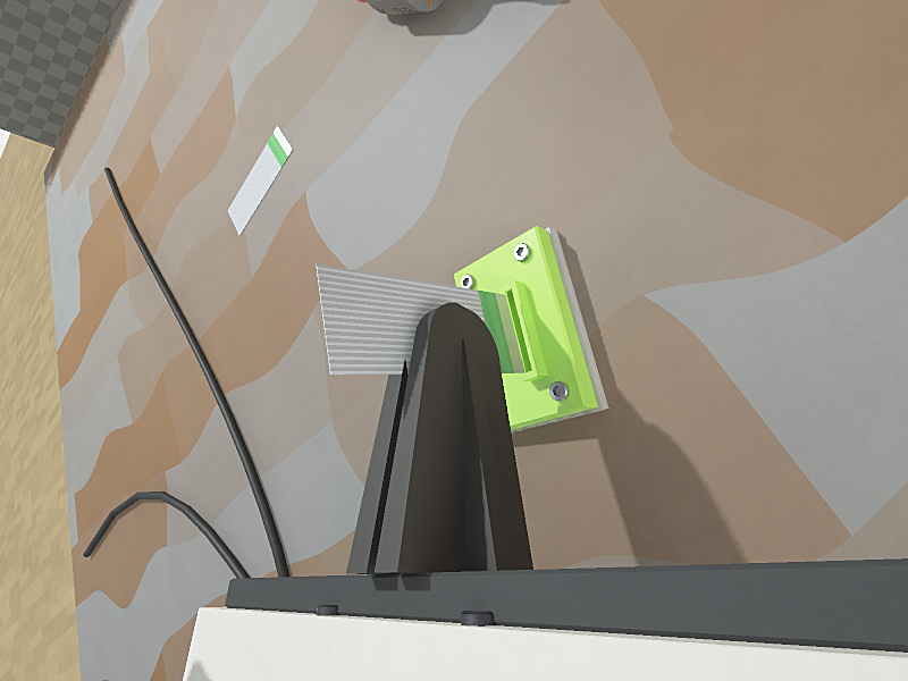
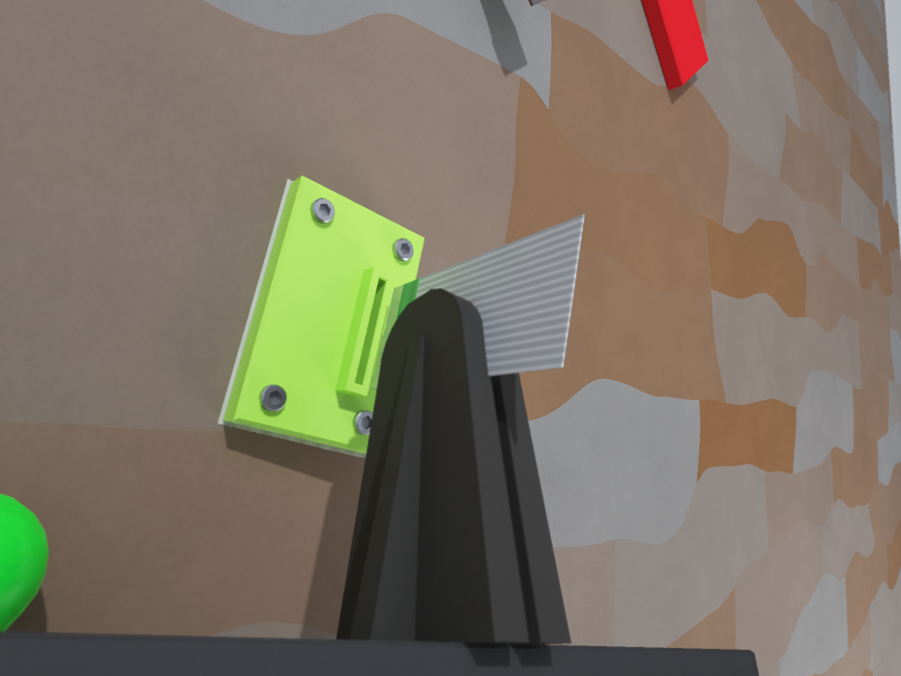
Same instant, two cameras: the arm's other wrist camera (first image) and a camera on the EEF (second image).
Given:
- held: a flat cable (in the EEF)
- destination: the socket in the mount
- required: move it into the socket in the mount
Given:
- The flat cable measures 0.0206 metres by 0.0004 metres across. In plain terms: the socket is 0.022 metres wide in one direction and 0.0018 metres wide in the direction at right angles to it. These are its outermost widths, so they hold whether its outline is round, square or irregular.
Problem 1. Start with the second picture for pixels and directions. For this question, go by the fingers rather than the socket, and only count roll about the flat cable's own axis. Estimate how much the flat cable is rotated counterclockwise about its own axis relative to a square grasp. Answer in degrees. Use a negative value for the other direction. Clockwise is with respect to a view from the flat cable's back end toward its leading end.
0
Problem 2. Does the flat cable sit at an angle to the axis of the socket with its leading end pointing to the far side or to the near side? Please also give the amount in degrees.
Far side, 5 deg
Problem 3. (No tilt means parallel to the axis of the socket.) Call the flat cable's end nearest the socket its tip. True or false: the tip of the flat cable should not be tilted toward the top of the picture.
False
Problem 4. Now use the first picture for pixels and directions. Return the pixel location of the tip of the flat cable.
(514, 333)
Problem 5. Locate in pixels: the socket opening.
(518, 330)
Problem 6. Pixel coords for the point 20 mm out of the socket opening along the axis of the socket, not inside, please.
(467, 322)
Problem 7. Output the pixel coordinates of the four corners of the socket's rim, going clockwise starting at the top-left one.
(505, 292), (511, 289), (531, 370), (525, 372)
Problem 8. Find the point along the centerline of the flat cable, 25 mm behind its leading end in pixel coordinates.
(437, 326)
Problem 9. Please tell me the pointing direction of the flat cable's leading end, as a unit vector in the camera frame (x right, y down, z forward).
[0.74, 0.04, 0.68]
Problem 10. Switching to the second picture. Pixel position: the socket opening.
(371, 330)
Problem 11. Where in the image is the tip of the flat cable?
(383, 337)
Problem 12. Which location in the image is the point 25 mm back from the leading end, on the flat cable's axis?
(455, 318)
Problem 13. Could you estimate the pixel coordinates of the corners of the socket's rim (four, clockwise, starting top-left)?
(379, 277), (386, 281), (363, 385), (355, 383)
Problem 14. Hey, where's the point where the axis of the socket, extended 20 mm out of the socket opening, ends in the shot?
(432, 318)
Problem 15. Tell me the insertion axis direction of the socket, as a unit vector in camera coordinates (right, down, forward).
[-0.62, 0.09, 0.78]
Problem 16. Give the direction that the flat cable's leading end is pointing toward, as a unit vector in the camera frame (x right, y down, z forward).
[-0.55, 0.12, 0.82]
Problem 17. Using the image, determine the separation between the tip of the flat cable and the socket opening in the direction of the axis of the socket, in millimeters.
4 mm
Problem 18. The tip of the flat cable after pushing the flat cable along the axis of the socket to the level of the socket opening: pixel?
(374, 339)
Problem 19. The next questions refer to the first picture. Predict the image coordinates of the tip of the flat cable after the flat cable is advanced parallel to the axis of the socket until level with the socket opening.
(522, 334)
